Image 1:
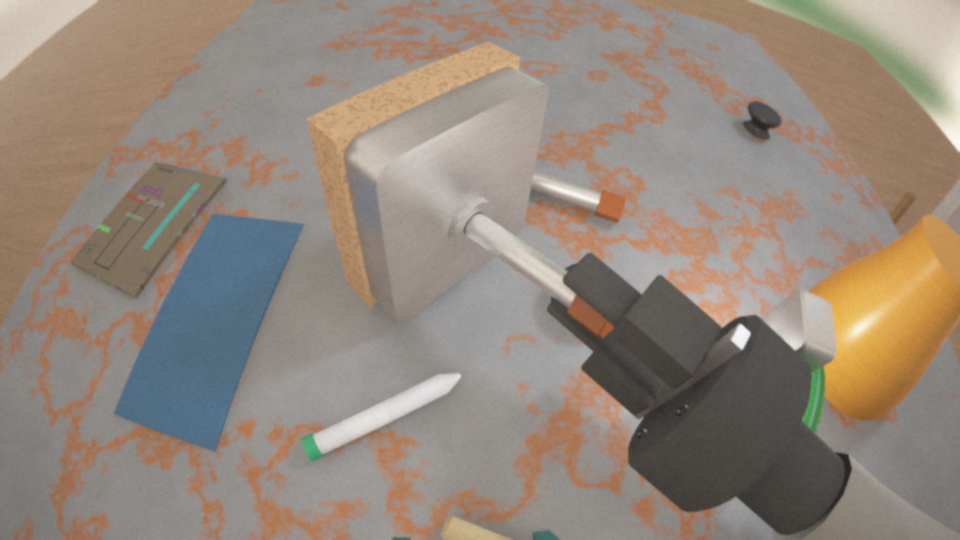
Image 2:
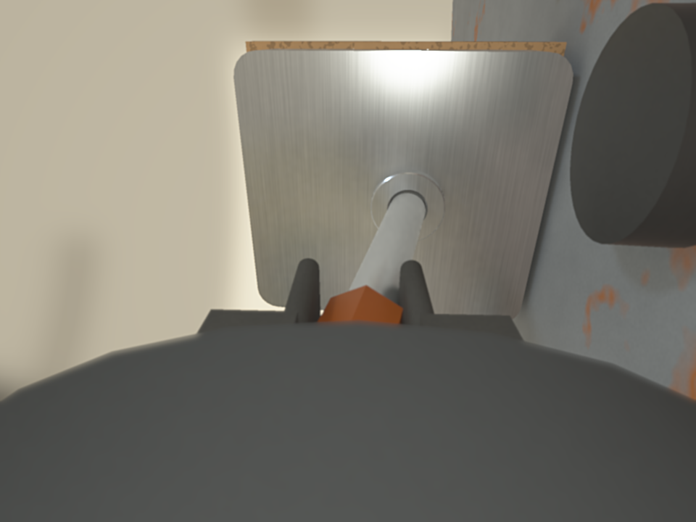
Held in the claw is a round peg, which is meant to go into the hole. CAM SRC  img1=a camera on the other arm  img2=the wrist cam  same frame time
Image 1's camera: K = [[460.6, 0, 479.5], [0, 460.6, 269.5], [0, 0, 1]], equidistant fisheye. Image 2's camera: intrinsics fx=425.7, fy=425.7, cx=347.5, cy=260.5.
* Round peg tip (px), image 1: (475,225)
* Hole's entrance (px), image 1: (473,224)
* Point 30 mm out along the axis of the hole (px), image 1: (518,259)
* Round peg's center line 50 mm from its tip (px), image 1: (552,279)
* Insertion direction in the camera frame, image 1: [-0.71, -0.59, 0.39]
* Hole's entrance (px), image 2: (407,209)
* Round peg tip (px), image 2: (407,210)
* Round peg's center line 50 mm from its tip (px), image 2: (379,282)
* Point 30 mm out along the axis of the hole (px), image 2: (406,244)
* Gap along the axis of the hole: 1.0 mm
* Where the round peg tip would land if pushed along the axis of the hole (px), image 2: (407,209)
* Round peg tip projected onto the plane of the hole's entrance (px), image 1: (473,224)
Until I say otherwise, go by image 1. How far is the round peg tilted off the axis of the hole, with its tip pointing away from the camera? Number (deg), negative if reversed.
7.2
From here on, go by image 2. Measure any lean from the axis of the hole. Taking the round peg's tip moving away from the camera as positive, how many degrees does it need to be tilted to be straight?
1.6°
